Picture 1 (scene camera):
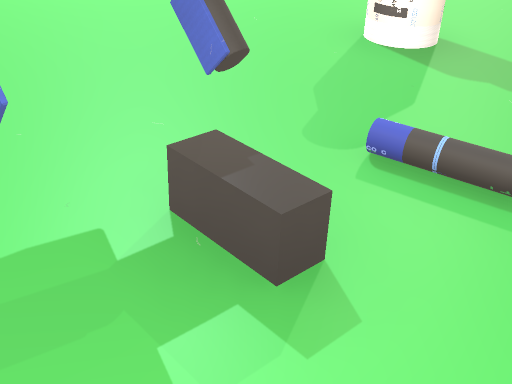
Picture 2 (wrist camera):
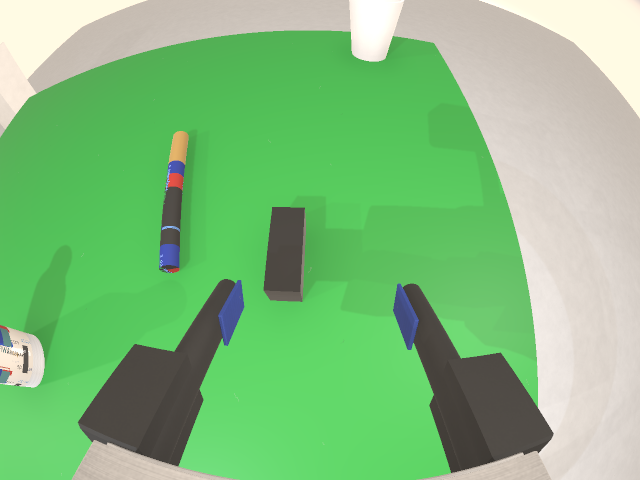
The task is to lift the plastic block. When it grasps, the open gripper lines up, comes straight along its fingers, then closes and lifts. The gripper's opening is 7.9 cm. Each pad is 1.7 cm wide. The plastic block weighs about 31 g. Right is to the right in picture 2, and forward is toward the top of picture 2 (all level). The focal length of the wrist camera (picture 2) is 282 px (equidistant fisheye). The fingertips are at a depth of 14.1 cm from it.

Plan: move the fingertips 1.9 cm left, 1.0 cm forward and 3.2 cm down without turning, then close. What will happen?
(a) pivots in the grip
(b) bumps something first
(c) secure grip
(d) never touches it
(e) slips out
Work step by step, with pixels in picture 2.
Open fingertips: [228, 290] and [351, 294]
Their height above the table: 1.6 cm
Way in: clear.
The fingers overlap it by 0.8 cm from their tips.
Width at the pads: 2.1 cm
Once gripped, the pads press on it head-on.
Weight: about 31 g
Center of mass: [287, 254]
The pads can hold that.
Answer: c
